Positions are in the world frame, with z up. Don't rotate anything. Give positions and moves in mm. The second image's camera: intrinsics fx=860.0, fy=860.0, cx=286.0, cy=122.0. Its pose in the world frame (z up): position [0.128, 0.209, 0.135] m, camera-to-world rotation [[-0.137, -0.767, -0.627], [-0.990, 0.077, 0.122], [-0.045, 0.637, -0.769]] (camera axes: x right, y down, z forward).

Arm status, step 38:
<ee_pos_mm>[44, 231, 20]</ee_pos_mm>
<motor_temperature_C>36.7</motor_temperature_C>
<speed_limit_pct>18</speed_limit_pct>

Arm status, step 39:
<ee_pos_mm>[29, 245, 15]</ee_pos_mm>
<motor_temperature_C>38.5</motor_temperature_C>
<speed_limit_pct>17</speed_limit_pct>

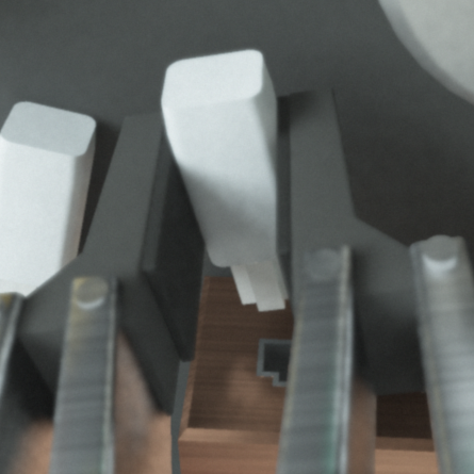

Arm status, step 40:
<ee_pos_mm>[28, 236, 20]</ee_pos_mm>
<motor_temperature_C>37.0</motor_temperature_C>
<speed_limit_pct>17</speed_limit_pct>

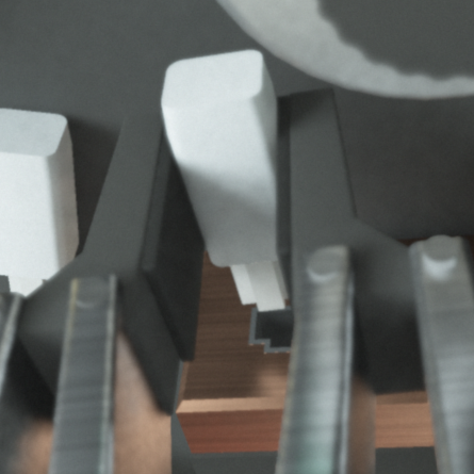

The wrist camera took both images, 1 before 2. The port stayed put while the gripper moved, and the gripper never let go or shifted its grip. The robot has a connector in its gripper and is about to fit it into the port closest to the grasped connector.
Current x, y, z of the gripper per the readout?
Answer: [28, 236, 20]
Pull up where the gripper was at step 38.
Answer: [44, 231, 20]
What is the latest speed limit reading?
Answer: 17%
